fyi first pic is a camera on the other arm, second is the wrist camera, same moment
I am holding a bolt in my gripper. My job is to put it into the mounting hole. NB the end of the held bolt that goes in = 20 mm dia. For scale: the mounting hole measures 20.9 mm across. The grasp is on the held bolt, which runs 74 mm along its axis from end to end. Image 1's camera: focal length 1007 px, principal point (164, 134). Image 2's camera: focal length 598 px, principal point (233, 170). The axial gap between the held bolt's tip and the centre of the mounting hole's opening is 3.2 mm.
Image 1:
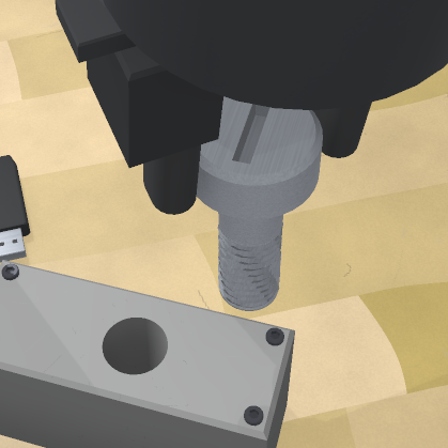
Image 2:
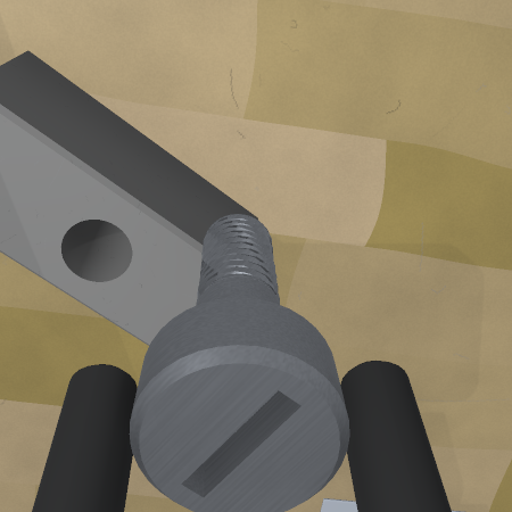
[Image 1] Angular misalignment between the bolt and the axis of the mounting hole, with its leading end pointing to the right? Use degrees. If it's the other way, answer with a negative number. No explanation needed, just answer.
1
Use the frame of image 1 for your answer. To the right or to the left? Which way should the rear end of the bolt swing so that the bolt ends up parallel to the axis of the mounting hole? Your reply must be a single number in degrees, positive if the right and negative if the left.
1
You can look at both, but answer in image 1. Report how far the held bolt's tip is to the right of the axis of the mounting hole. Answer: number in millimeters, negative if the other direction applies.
36.9
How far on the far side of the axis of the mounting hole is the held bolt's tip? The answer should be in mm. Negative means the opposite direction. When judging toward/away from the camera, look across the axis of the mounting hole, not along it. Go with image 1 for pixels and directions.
19.0
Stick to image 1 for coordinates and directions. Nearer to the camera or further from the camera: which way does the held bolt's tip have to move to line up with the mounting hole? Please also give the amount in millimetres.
19.0 mm nearer
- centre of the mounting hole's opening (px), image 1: (135, 345)
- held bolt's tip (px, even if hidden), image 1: (248, 287)
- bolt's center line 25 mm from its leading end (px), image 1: (250, 240)
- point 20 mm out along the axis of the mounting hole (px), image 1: (131, 310)
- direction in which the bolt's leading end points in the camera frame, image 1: [0.04, 0.69, 0.72]
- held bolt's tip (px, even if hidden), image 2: (237, 243)
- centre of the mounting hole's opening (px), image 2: (96, 251)
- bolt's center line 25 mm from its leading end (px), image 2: (238, 290)
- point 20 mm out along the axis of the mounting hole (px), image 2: (80, 288)
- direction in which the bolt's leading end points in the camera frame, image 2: [0.00, -0.35, 0.94]
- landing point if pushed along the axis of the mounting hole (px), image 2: (237, 238)
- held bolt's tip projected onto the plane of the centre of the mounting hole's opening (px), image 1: (248, 292)
